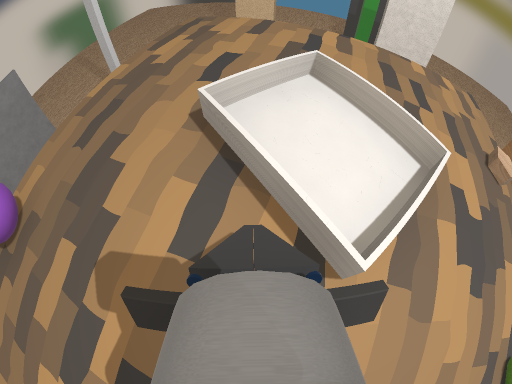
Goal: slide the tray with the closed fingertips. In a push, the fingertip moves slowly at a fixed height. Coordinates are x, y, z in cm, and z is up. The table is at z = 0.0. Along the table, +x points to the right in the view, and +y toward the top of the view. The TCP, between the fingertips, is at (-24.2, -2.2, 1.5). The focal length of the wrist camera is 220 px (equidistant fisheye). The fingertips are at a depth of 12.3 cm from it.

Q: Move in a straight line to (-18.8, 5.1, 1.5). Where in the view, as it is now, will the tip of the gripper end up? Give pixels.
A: (324, 137)

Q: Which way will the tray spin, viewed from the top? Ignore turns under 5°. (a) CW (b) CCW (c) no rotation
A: c

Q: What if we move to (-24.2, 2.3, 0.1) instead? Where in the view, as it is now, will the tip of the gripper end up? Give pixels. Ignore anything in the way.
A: (253, 177)

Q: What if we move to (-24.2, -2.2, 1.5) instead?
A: (253, 231)

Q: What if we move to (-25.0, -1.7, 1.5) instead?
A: (239, 223)

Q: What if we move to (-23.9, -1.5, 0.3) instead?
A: (258, 226)

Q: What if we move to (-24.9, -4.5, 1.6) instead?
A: (238, 271)

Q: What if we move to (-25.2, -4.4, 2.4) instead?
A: (233, 267)
